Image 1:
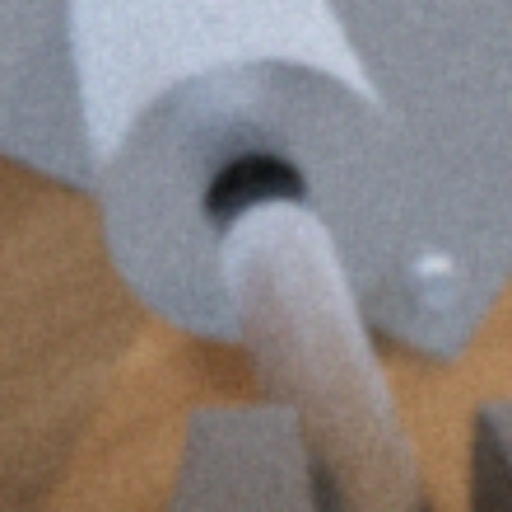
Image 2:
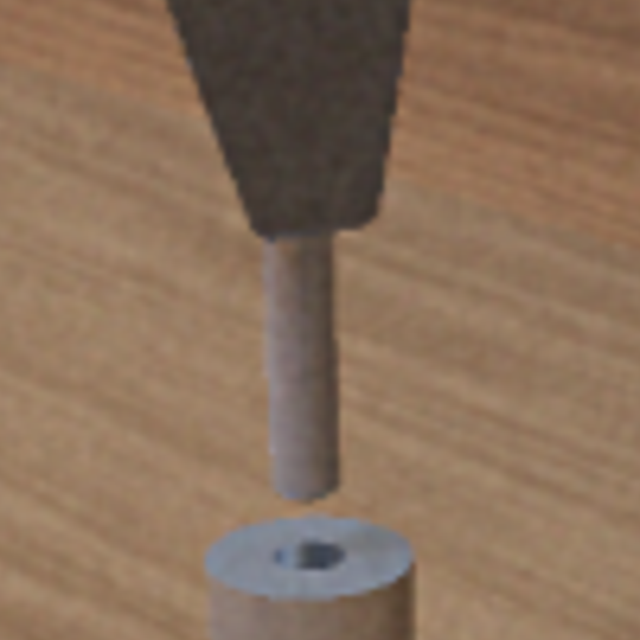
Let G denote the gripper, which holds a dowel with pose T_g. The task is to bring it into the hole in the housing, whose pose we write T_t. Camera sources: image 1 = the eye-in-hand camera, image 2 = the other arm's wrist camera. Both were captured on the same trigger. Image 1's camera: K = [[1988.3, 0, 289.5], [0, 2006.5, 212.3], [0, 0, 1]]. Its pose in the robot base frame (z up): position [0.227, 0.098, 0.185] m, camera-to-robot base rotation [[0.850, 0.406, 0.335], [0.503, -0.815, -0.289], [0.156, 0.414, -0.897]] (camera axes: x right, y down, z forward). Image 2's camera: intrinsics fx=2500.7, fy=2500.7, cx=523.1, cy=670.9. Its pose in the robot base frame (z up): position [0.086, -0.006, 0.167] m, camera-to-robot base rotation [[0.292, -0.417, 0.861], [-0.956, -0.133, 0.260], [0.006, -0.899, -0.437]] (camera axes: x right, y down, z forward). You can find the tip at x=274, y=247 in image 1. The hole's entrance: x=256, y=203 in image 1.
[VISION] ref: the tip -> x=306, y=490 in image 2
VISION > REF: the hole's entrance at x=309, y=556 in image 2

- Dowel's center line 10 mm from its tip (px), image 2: x=302, y=373
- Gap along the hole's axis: 5.8 mm
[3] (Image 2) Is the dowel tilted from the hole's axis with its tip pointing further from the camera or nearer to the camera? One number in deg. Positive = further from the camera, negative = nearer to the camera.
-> 0
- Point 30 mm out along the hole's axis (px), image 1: x=356, y=497
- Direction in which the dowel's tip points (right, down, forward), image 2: [-0.01, 0.90, 0.44]
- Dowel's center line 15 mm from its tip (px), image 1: x=321, y=387
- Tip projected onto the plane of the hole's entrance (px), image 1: x=258, y=202
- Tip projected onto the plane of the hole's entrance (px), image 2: x=309, y=555
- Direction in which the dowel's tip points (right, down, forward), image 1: [-0.15, -0.41, 0.90]
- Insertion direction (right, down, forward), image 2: [-0.01, 0.90, 0.44]
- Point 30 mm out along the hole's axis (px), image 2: x=297, y=197
